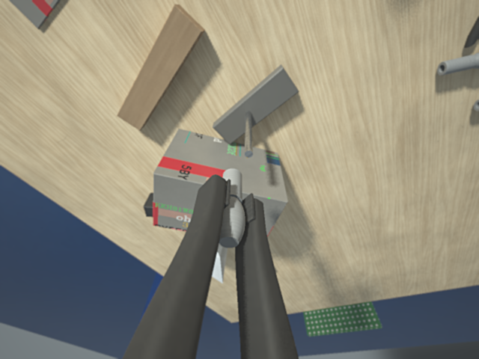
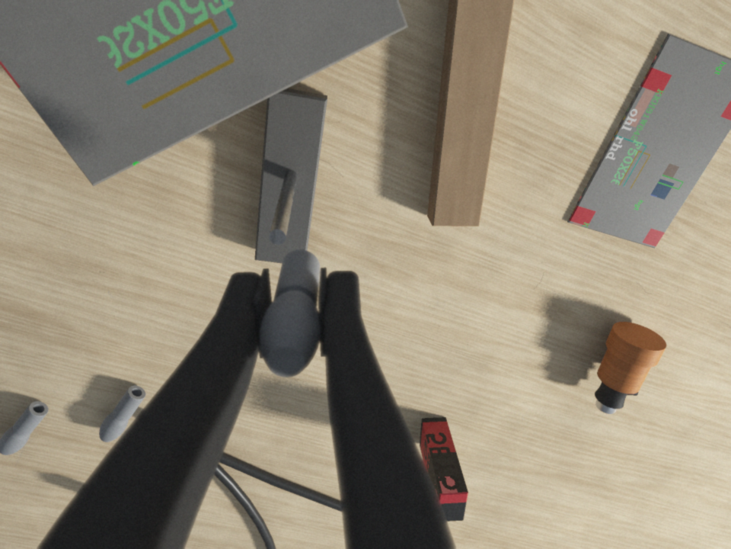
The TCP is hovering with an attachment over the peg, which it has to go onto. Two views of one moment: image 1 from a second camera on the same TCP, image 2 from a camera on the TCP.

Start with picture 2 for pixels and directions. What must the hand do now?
Shift the attachment 8.0 mm to the left and 4.8 mm away from the viewer. Then push it straight on.
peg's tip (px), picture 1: (248, 154)
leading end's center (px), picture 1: (232, 175)
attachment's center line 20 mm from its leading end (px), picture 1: (231, 203)
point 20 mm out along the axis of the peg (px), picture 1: (248, 173)
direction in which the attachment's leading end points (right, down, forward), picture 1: [0.01, -0.64, 0.77]
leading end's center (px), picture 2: (301, 266)
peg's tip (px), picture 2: (277, 236)
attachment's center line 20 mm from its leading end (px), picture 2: (294, 305)
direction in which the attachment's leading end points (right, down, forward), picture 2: [-0.05, -0.47, 0.88]
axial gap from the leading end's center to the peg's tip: 26.9 mm
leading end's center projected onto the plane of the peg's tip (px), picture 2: (305, 227)
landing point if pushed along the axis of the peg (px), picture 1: (234, 149)
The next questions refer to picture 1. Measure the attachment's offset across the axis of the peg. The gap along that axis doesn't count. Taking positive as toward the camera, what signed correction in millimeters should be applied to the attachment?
-3.1 mm
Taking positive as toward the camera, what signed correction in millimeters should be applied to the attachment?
-3.1 mm
